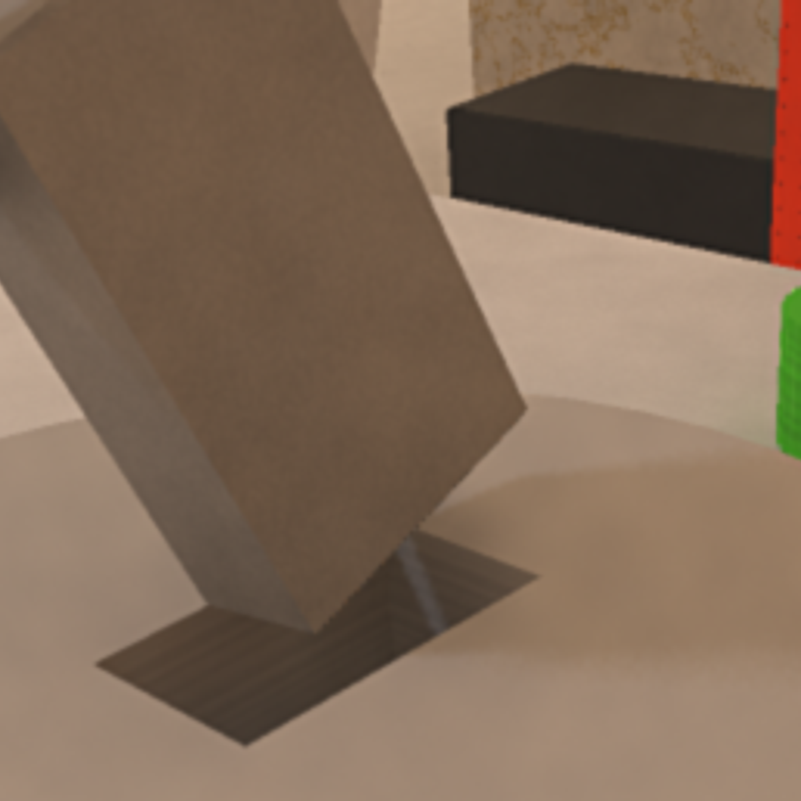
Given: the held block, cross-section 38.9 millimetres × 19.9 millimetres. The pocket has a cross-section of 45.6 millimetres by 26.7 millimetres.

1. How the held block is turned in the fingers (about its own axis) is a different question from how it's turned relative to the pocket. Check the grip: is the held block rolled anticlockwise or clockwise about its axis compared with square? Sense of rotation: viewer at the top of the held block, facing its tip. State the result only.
Clockwise
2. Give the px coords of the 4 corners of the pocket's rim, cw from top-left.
(92, 664), (381, 515), (541, 576), (245, 747)
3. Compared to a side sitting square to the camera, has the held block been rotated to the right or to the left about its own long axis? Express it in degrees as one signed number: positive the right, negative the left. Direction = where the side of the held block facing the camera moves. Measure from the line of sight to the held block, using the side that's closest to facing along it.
31
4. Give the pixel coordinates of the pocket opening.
(320, 619)
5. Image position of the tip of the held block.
(369, 512)
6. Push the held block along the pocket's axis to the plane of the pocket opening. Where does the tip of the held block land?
(375, 570)
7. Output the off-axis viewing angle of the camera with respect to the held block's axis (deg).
60°
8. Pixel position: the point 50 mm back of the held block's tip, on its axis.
(161, 135)
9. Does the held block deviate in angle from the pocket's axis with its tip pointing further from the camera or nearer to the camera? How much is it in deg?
Further, 6°
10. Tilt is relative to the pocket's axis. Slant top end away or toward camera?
away
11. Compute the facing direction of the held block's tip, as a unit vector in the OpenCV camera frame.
[0.44, 0.69, 0.58]
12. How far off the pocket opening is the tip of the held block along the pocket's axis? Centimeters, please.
0.76 cm
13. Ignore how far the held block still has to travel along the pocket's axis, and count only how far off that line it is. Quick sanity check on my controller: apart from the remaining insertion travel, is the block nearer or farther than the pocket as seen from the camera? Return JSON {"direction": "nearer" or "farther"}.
{"direction": "farther"}
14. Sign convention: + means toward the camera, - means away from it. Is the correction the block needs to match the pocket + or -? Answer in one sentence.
The correction is +.
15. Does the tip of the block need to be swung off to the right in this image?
No.
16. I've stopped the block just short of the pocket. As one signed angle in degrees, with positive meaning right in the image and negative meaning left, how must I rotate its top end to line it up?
20°
